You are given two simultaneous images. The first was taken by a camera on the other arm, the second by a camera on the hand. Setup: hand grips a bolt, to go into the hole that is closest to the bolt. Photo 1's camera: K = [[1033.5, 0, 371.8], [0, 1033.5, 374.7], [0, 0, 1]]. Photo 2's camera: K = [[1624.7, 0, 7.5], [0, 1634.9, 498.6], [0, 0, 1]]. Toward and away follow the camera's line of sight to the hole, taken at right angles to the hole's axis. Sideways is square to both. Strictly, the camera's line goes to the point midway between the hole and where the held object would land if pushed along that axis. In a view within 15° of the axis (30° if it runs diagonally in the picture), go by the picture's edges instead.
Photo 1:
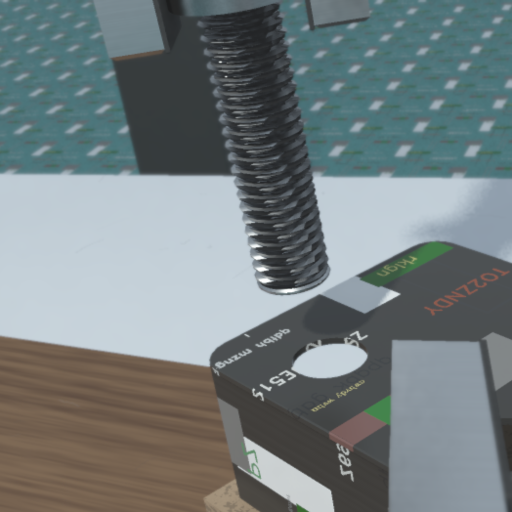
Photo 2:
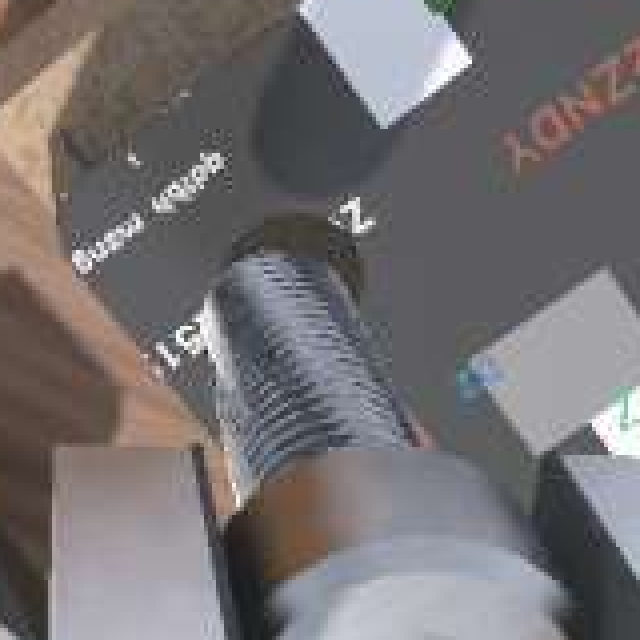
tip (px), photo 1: (293, 278)
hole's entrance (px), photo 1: (329, 357)
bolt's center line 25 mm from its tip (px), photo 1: (275, 188)
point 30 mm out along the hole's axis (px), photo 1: (314, 256)
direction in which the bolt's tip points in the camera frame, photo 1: [0.14, 0.84, 0.53]
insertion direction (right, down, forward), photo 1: [0.11, 0.84, 0.53]
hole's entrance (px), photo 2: (291, 283)
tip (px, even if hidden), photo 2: (274, 319)
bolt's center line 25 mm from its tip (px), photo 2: (300, 396)
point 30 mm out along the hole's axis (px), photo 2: (330, 362)
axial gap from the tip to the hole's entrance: 23 mm
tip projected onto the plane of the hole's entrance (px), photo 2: (249, 260)
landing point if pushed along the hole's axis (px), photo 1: (306, 354)
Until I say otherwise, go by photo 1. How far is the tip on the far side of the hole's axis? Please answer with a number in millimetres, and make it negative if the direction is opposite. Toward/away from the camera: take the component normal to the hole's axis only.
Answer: 4
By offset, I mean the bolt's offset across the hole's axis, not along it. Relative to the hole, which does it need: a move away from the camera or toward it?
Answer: toward
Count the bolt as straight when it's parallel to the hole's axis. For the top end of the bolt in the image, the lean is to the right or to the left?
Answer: left
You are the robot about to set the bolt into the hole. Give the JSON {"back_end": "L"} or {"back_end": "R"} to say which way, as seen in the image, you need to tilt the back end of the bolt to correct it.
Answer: {"back_end": "R"}
